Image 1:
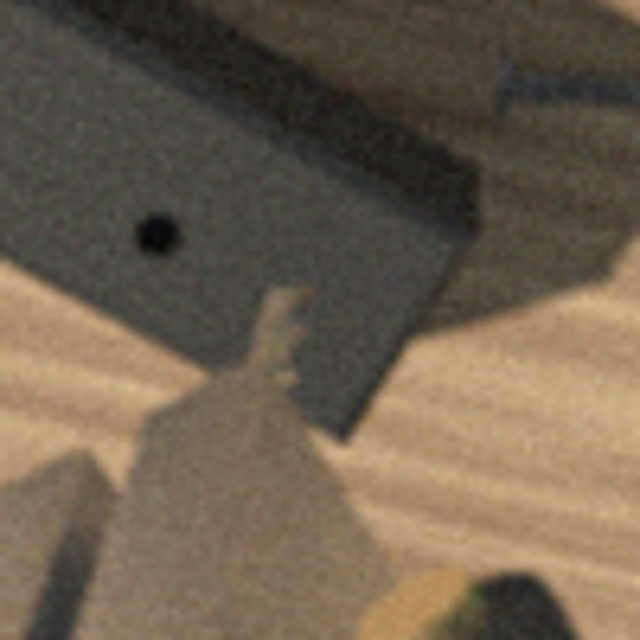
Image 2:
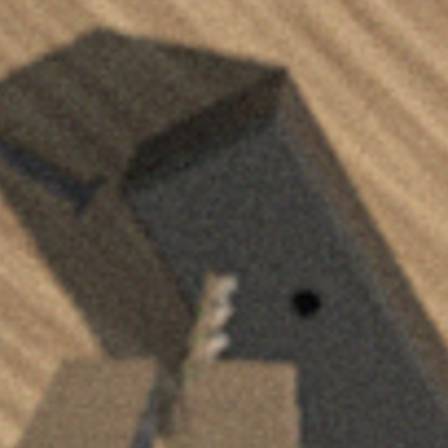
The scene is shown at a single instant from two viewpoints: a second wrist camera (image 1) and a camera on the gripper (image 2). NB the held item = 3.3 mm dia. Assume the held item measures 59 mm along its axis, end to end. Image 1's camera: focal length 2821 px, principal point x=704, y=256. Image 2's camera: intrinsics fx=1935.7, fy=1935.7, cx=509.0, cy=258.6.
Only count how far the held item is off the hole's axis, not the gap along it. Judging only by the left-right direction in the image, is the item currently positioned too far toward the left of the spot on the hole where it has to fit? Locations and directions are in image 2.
Yes
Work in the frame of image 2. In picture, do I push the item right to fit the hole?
Yes
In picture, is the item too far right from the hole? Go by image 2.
No
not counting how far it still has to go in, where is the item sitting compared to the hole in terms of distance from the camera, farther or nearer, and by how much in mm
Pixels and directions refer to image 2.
nearer, 4.9 mm
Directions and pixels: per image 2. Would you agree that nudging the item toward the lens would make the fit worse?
Yes
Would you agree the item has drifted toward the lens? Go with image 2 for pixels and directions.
Yes
